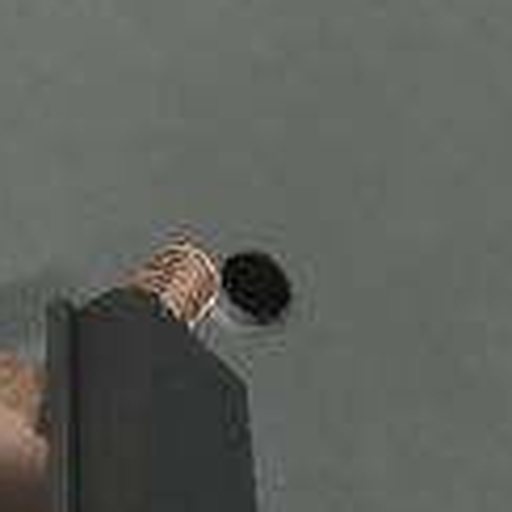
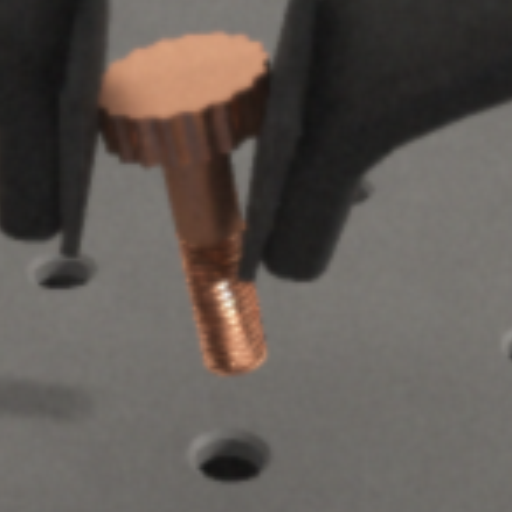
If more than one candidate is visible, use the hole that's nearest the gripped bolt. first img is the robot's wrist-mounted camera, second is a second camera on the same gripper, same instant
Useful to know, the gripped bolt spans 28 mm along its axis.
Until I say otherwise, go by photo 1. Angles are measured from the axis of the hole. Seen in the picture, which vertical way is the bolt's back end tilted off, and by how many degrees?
Down, 7°
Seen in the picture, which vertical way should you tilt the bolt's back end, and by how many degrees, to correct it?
Up, 7°
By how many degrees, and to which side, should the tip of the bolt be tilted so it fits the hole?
9° to the left
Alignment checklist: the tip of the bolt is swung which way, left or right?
right
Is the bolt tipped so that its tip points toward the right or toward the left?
Its tip points toward the right.
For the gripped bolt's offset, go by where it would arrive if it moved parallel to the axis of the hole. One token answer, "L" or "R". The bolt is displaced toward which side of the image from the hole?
L
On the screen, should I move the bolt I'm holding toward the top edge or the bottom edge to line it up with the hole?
bottom
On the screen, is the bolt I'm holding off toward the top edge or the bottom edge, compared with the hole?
top
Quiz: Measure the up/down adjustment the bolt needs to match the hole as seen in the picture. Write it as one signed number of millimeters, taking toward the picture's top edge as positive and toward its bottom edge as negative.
-4.2 mm
